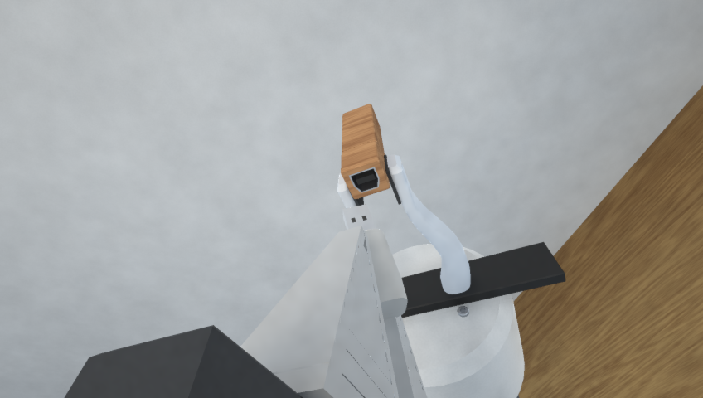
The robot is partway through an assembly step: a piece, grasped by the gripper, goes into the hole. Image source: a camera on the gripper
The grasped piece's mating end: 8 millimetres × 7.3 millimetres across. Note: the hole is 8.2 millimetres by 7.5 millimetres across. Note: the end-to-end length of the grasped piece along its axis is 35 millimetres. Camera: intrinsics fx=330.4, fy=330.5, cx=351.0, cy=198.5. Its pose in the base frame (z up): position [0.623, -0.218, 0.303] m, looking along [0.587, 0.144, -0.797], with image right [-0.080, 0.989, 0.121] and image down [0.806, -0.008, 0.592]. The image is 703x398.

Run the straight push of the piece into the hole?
No. Swing the piece's tail end 13° left and 8° closer to the camera, pivoting on its tip. Twist it 20° counterclockwise, as seen from its tail end. Shift the piece 4.2 mm right and 6.6 mm closer to the camera. Then slide it straight in.
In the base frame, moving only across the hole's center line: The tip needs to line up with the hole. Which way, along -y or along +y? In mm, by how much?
+y, 3.3 mm
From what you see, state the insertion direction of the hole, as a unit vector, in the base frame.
[-0.04, 0.11, -0.99]
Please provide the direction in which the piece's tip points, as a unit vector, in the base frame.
[-0.14, -0.13, -0.98]
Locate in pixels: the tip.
(354, 213)
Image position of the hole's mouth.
(365, 180)
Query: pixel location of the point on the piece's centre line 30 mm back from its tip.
(381, 294)
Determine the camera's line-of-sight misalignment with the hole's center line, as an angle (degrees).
36°
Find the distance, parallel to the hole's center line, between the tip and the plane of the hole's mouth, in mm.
9.0 mm
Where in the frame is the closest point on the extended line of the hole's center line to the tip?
(367, 197)
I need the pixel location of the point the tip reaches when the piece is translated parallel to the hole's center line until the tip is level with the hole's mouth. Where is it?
(354, 196)
